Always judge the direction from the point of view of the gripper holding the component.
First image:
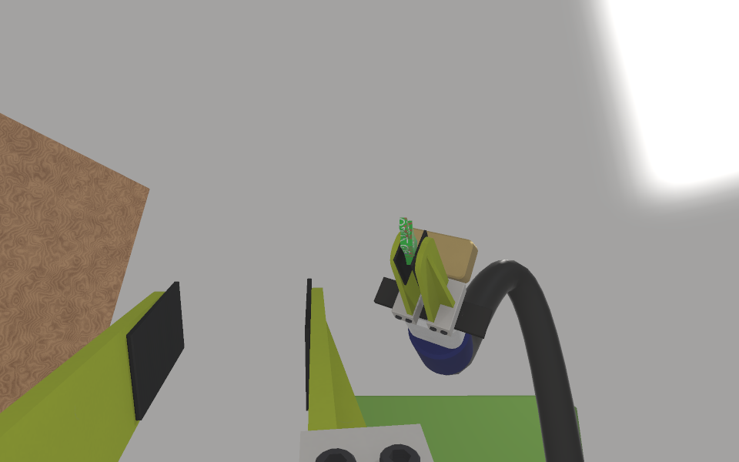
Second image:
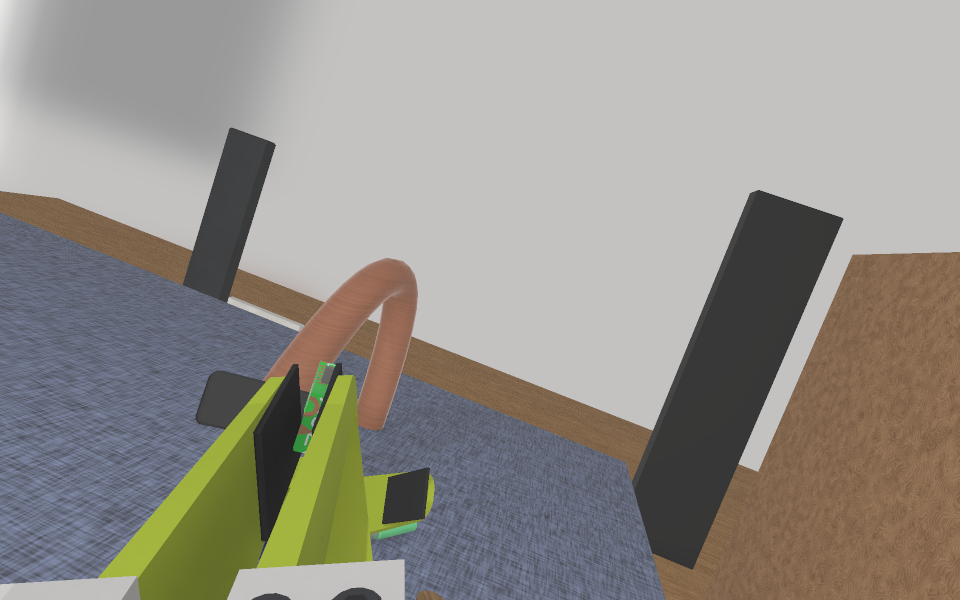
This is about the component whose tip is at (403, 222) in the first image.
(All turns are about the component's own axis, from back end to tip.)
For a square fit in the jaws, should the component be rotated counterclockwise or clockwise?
Counterclockwise

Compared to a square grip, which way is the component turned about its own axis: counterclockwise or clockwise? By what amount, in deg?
Clockwise, 19.2°
